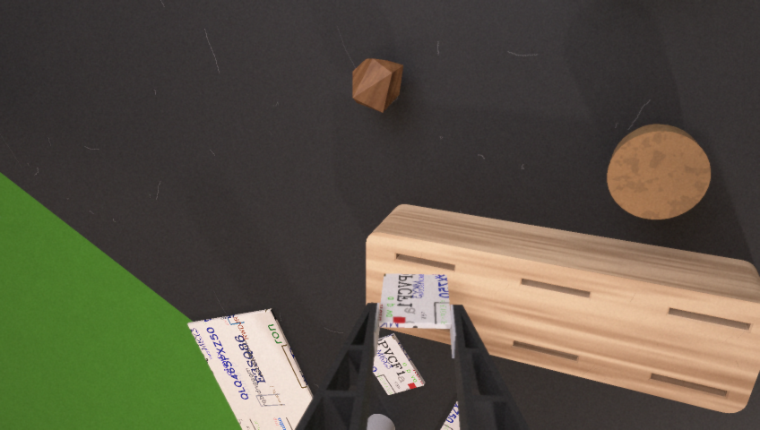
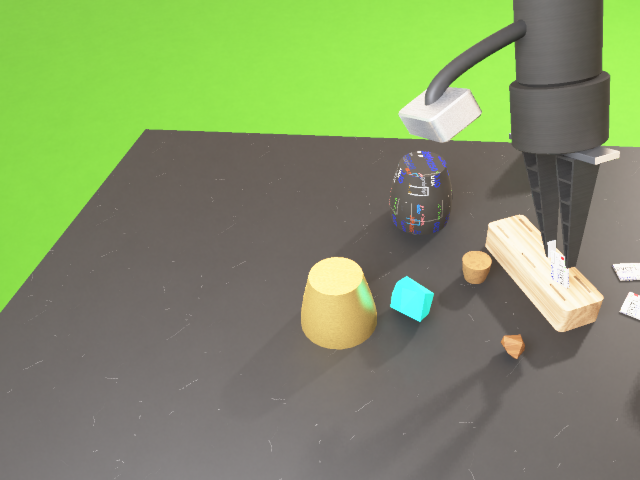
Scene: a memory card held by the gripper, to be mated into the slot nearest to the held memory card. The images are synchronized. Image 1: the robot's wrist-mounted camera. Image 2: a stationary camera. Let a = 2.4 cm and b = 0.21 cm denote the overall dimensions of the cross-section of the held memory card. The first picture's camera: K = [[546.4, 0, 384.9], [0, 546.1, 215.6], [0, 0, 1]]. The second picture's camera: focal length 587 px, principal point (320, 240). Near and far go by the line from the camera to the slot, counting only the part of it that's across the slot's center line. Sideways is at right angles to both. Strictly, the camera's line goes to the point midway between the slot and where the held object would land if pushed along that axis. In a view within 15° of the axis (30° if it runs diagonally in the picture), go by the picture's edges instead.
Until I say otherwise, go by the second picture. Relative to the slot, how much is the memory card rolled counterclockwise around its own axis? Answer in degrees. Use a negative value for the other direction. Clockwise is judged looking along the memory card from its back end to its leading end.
1
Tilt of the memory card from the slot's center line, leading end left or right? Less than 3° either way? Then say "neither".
Right
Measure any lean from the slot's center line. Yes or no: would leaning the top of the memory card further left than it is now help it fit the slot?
no
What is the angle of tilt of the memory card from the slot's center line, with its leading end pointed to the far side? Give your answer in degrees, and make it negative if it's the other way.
-13
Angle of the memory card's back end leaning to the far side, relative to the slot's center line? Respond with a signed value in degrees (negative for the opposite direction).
13
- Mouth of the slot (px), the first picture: (424, 262)
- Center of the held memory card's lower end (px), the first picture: (415, 276)
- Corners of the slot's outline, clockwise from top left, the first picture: (395, 254), (454, 265), (453, 271), (395, 259)
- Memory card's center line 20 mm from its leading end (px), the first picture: (414, 305)
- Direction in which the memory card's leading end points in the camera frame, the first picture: [0.06, -0.41, 0.91]
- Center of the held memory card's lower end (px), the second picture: (560, 283)
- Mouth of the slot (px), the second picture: (557, 291)
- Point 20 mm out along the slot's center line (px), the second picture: (561, 277)
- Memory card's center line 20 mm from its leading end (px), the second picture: (559, 265)
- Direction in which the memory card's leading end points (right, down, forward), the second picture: [0.17, 0.90, 0.39]
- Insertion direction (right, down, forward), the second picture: [0.07, 0.75, 0.65]
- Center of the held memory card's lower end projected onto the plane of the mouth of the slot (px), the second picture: (557, 291)
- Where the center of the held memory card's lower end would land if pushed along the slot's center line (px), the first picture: (424, 262)
